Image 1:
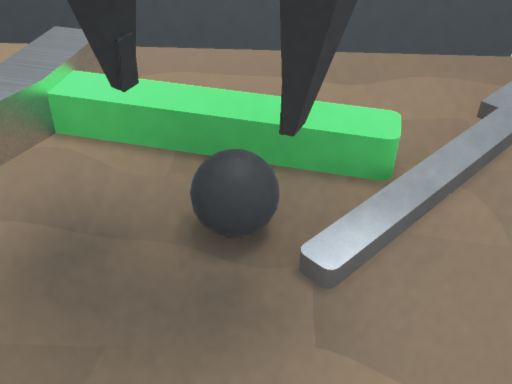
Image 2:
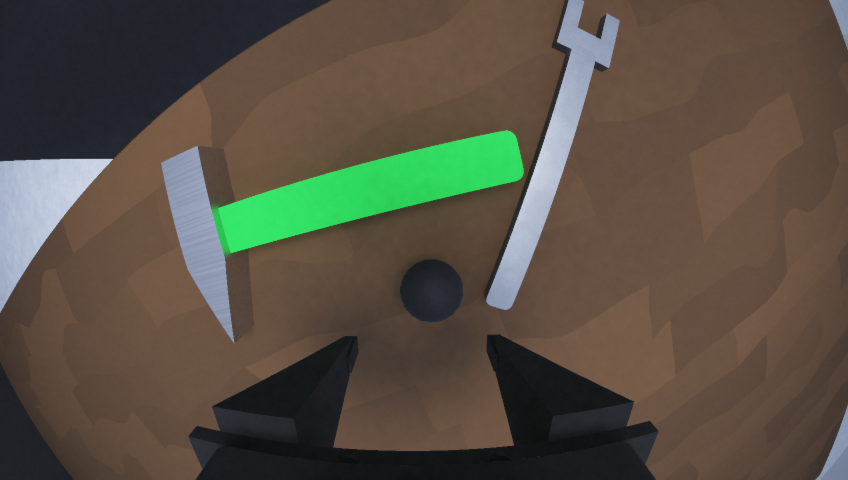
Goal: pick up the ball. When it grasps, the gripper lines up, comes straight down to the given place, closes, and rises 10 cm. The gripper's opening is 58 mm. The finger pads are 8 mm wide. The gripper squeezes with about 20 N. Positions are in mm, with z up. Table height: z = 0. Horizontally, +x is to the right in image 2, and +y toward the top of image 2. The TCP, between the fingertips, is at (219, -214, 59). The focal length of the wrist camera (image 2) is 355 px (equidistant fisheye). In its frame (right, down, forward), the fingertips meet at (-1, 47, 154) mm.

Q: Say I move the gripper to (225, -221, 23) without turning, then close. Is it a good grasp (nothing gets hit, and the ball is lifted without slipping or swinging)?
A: No
